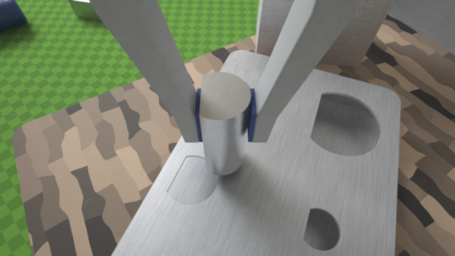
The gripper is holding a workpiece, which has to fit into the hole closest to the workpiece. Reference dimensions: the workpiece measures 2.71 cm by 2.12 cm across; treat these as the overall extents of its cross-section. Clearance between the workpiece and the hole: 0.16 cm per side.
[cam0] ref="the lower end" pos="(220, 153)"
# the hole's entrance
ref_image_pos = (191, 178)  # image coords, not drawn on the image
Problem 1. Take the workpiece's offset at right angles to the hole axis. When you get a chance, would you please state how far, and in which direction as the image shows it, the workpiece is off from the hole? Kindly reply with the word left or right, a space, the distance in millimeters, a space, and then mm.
right 18.5 mm
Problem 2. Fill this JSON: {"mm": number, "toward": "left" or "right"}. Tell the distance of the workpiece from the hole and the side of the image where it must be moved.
{"mm": 18.5, "toward": "left"}
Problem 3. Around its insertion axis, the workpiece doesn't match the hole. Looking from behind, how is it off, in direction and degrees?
Counter-clockwise by 22°
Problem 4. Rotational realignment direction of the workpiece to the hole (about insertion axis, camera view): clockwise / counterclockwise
clockwise
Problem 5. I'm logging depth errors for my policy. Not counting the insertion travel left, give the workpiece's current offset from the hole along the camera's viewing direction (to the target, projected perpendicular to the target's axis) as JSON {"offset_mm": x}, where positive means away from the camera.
{"offset_mm": 10.4}
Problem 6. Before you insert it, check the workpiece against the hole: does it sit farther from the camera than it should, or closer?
Farther
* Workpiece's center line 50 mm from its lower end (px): (219, 96)
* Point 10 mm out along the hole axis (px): (189, 171)
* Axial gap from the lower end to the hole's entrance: 5.6 mm
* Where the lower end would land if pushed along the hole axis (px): (220, 158)
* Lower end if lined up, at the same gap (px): (190, 174)
